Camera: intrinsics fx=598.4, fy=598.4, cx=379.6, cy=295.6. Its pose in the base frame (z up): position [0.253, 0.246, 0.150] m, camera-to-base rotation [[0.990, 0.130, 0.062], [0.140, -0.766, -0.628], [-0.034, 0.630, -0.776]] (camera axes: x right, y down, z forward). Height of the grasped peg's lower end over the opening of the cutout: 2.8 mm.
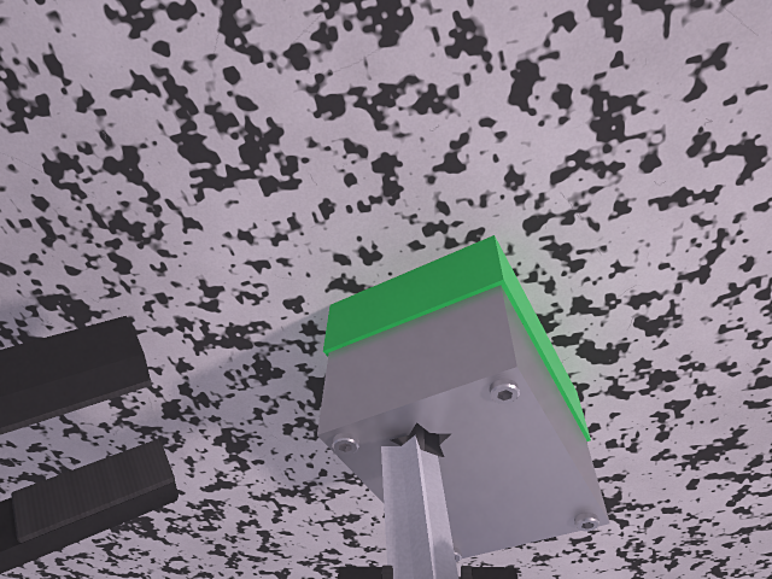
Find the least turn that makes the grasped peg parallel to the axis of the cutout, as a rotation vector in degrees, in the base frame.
[12, -2, 0]
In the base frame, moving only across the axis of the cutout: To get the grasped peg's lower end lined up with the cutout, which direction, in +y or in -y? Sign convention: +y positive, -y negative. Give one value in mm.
2
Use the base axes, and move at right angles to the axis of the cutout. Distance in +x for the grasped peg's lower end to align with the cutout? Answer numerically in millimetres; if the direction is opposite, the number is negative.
4
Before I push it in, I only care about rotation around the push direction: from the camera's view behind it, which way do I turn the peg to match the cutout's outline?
Counterclockwise
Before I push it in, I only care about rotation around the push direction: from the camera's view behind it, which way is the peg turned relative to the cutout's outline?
Clockwise
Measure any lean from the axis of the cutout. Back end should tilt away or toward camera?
away
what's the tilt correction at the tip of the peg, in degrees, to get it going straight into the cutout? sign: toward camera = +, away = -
+11.4°
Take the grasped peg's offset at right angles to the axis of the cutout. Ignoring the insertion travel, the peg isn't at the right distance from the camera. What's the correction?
Bring it closer to the camera.
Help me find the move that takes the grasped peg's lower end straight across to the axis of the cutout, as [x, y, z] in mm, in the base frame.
[3.5, 2.5, 0.0]
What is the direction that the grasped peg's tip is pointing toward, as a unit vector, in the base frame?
[-0.04, -0.21, -0.98]
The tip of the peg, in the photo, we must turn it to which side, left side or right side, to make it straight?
right
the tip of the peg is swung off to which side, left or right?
left
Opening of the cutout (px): [421, 443]
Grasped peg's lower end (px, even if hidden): [406, 456]
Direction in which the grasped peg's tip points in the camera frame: [-0.03, -0.46, 0.89]
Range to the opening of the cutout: 16.2 cm
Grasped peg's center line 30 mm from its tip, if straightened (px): [407, 569]
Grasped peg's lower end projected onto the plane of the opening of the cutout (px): [406, 447]
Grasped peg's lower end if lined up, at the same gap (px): [422, 452]
